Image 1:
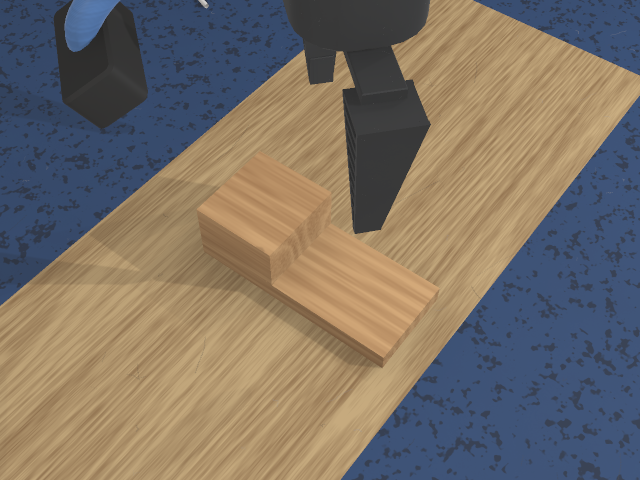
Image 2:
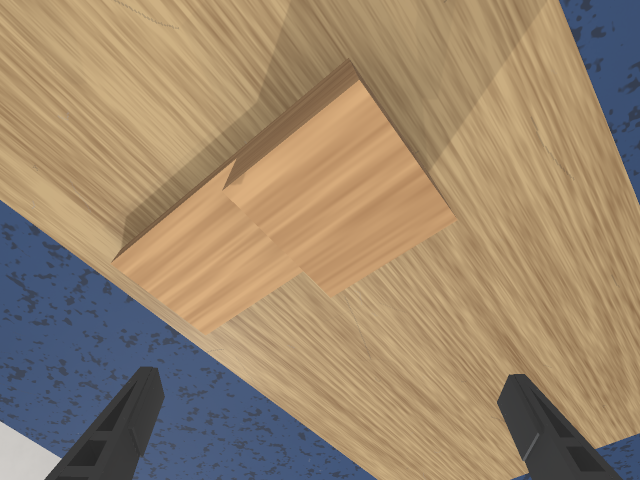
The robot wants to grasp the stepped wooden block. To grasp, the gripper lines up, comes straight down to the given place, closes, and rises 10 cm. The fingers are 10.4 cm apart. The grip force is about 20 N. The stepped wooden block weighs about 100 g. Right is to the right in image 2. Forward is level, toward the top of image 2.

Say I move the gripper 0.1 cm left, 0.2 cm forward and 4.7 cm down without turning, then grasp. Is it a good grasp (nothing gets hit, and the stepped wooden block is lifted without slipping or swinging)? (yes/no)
no

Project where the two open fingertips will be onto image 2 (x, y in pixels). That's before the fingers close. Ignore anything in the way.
(196, 278) and (455, 285)
